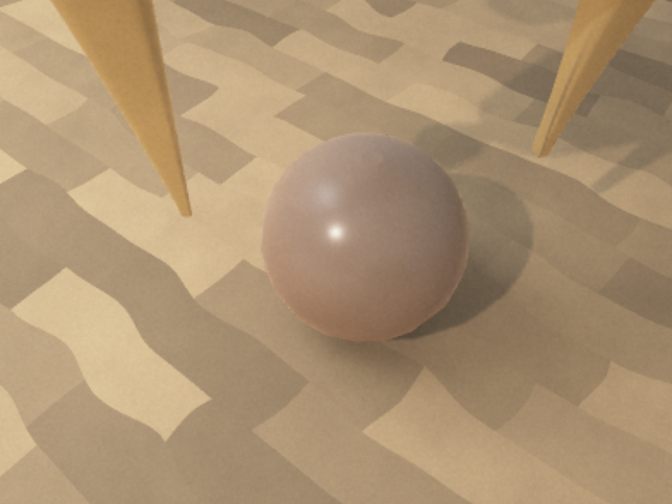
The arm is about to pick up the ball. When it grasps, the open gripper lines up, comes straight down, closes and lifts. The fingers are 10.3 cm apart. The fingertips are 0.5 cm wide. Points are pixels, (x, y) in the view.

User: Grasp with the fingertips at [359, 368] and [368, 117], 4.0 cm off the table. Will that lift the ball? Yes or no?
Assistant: Yes
